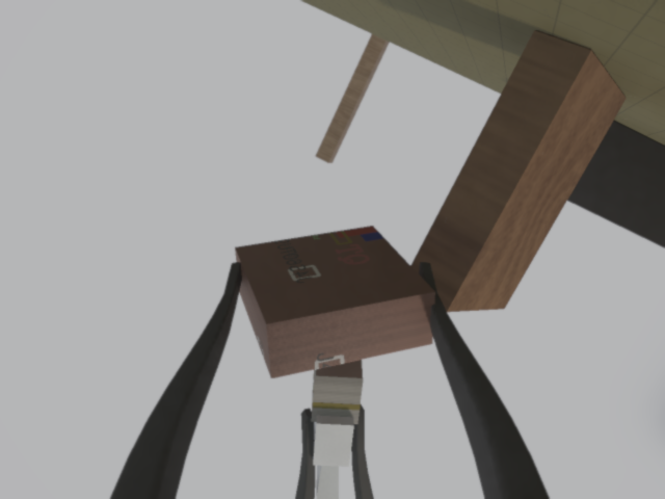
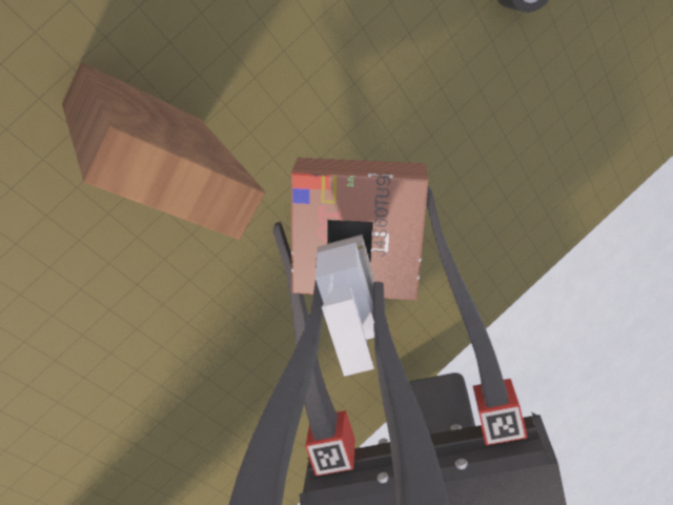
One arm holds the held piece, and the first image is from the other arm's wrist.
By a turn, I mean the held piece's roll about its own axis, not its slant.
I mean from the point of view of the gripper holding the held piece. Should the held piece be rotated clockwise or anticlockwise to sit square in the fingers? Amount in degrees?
18° clockwise
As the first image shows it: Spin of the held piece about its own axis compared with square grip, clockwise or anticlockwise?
Clockwise
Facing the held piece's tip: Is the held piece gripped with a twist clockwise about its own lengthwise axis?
Yes
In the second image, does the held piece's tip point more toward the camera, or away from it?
Away
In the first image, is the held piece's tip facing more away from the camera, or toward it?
Toward
